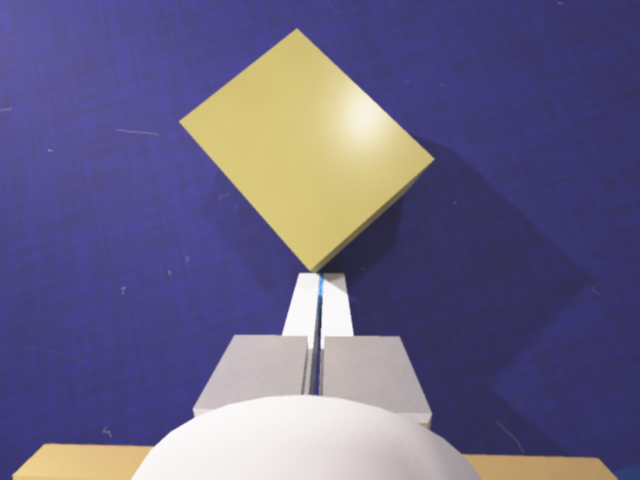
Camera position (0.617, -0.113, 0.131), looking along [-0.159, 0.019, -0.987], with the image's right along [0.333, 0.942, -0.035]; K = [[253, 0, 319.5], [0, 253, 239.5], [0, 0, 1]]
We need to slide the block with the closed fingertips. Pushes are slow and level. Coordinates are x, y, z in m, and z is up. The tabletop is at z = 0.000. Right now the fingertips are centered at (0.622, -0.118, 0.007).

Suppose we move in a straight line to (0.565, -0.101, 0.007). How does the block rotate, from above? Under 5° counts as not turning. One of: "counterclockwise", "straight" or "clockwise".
straight
